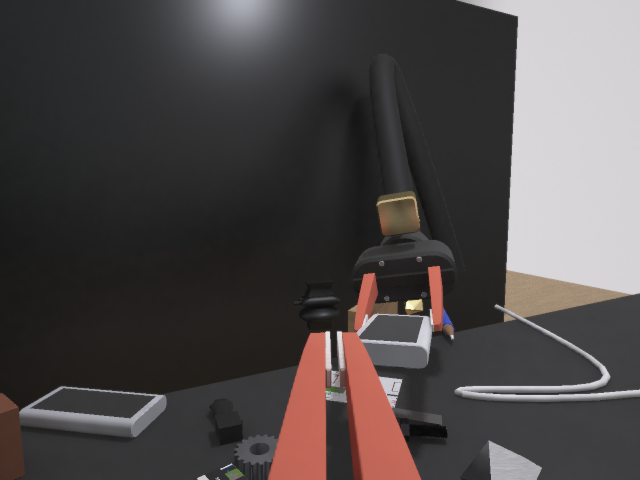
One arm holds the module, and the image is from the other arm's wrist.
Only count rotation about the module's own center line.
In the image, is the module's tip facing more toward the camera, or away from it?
toward
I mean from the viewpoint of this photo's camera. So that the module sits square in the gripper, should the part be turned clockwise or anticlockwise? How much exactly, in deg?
anticlockwise, 7°
